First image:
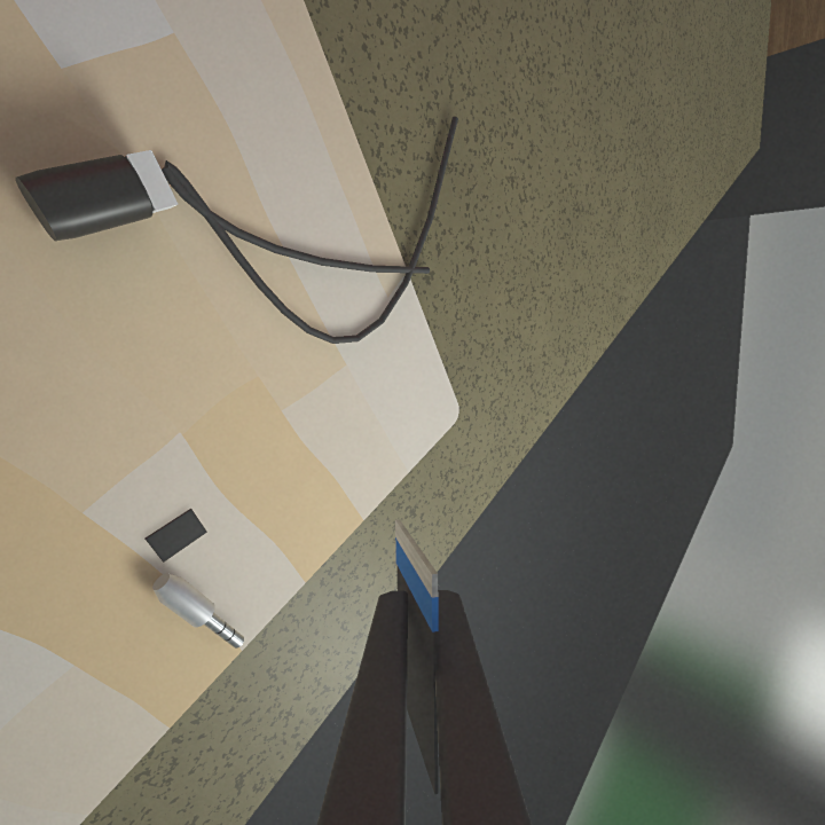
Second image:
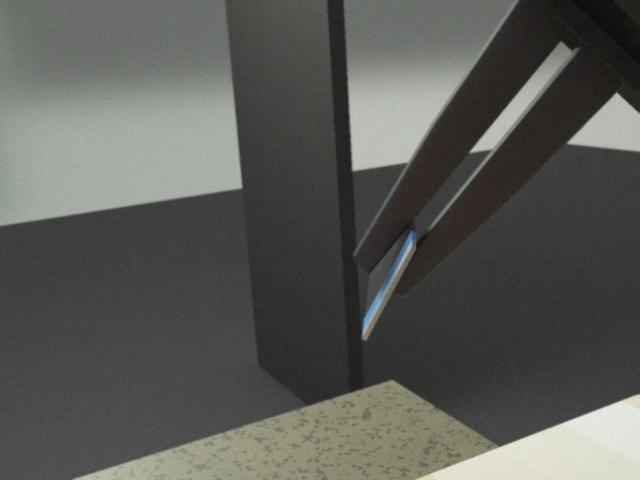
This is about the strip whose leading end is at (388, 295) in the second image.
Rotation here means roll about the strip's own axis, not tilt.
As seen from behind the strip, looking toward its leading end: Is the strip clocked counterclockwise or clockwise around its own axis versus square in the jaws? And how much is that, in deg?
clockwise, 16 degrees
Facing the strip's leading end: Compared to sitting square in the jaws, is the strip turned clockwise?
no
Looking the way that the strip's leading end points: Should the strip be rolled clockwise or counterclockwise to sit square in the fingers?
counterclockwise
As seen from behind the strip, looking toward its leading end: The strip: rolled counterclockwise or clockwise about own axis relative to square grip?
clockwise
